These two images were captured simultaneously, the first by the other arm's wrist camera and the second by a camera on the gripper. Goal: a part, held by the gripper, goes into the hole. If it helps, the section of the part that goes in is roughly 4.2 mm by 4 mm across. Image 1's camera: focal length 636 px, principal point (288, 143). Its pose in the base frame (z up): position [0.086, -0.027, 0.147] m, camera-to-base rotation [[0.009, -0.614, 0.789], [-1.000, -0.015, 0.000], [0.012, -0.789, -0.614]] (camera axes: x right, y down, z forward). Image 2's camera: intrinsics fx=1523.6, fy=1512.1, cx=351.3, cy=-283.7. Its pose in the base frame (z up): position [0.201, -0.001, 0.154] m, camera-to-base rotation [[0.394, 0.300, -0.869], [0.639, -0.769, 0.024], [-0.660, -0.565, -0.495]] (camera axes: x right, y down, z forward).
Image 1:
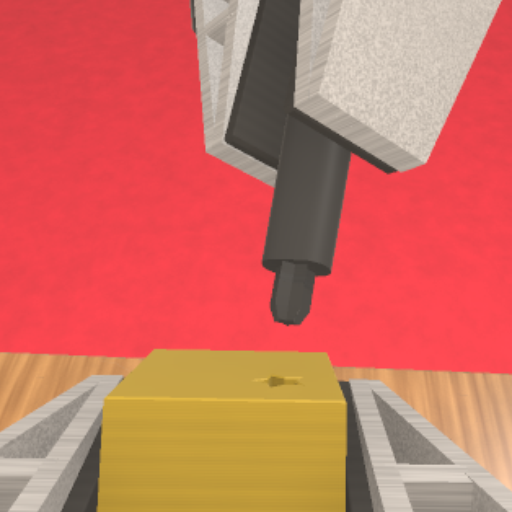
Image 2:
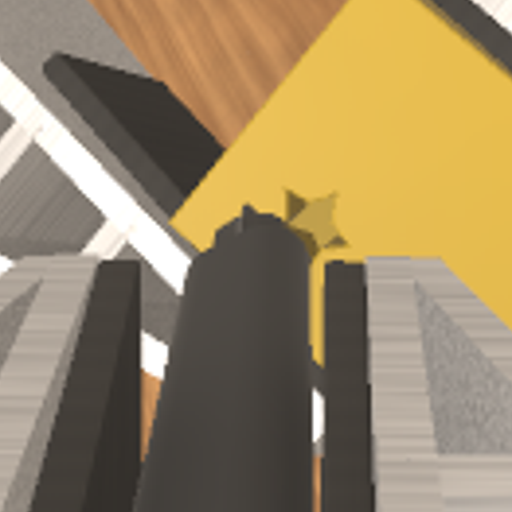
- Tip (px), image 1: (286, 322)
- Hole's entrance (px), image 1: (279, 380)
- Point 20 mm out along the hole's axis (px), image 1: (284, 187)
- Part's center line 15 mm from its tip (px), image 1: (309, 190)
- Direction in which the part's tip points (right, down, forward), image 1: [-0.17, 0.86, -0.49]
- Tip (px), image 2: (252, 222)
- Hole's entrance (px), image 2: (308, 227)
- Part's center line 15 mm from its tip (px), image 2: (237, 366)
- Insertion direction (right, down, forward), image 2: [0.19, 0.18, 0.97]
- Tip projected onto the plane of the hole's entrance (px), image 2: (276, 209)
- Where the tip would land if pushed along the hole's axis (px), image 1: (285, 386)
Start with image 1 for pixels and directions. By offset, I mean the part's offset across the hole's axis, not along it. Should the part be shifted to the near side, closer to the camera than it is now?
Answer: No
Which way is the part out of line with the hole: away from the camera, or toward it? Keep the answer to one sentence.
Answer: It is out of line toward the camera.
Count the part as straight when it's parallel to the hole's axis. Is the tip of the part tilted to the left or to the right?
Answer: The tip is tilted to the left.
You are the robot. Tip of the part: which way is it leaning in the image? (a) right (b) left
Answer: b
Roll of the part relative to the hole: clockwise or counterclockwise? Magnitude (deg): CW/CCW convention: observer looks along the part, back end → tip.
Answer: 24.5° clockwise
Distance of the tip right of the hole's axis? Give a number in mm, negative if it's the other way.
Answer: 0.6
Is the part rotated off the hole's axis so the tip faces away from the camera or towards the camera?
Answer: Towards
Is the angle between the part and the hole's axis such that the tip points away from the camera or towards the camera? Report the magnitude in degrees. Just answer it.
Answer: 22.2° towards
